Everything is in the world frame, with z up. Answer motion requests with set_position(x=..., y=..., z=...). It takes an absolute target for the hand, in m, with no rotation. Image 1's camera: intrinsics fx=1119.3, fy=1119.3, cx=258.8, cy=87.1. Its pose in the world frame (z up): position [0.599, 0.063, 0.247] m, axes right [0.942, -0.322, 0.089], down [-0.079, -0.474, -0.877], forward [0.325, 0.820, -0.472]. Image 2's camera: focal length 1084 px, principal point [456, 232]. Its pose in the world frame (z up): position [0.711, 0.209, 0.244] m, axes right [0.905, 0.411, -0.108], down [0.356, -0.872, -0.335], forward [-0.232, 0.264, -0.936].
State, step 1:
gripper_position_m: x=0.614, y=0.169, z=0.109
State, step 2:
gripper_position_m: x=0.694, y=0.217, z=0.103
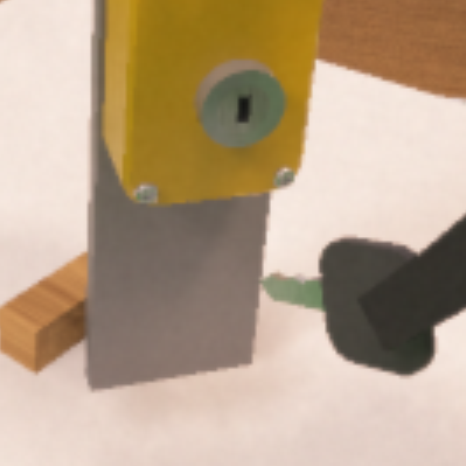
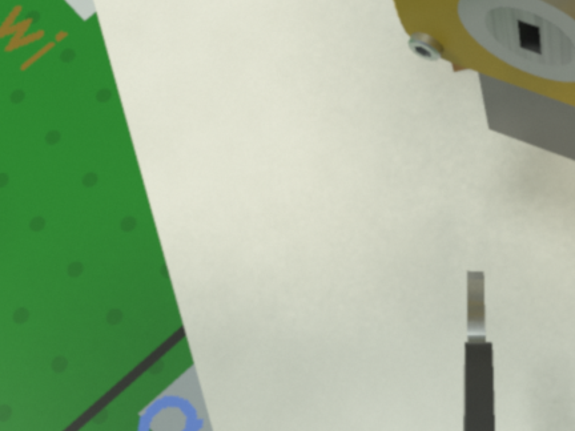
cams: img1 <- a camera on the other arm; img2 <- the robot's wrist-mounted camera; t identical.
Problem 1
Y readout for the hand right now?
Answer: 0.217 m
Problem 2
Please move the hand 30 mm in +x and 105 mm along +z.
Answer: set_position(x=0.724, y=0.217, z=0.208)
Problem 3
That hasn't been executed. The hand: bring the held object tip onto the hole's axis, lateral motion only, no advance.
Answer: set_position(x=0.694, y=0.217, z=0.134)
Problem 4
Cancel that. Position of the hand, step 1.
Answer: x=0.614, y=0.169, z=0.109
